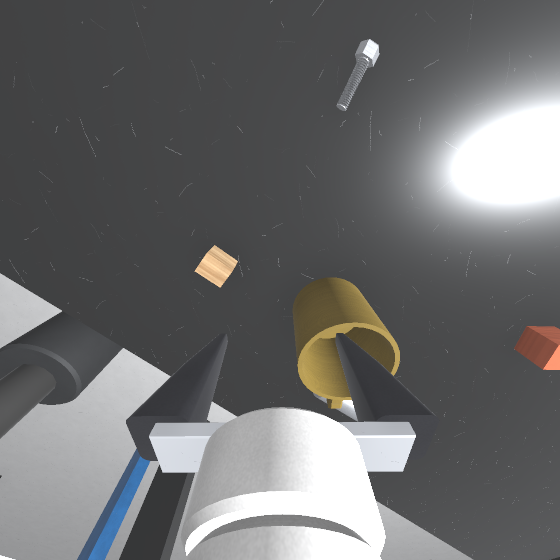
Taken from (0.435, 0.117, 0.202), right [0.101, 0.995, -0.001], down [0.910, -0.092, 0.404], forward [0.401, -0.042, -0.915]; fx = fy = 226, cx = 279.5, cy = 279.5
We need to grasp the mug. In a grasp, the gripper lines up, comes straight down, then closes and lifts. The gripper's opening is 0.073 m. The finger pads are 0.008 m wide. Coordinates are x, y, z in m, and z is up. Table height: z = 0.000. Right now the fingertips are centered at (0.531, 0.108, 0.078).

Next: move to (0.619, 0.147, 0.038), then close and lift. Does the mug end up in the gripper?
Yes.

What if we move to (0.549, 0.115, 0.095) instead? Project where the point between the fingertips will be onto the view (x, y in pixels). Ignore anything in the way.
(294, 375)

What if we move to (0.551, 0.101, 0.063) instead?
(275, 345)
